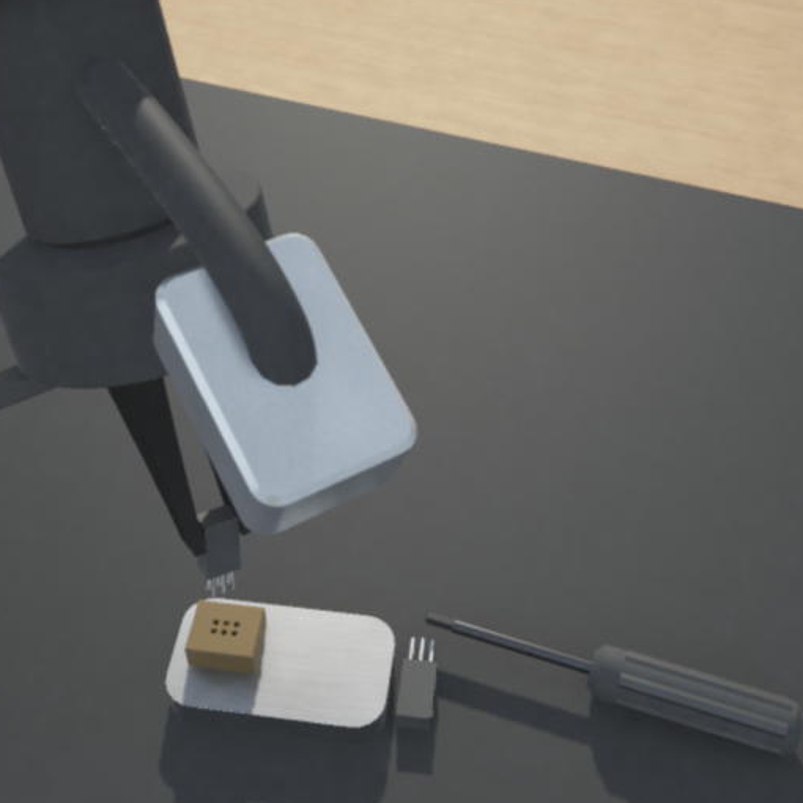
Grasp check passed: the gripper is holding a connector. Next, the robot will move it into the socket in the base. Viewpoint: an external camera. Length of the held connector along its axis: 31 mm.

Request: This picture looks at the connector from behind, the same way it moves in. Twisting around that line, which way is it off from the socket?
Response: Counterclockwise.
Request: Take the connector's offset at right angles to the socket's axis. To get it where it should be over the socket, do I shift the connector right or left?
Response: left
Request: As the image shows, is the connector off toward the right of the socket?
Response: Yes
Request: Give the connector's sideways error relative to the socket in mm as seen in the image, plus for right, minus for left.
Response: +1.0 mm
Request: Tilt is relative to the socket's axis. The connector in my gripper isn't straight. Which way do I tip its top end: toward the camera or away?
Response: Toward the camera.
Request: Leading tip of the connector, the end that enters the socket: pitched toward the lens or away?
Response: Toward the lens
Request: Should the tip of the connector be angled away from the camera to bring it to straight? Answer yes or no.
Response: yes
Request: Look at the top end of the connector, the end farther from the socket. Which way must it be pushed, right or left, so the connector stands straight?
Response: Left
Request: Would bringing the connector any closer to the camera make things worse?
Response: No
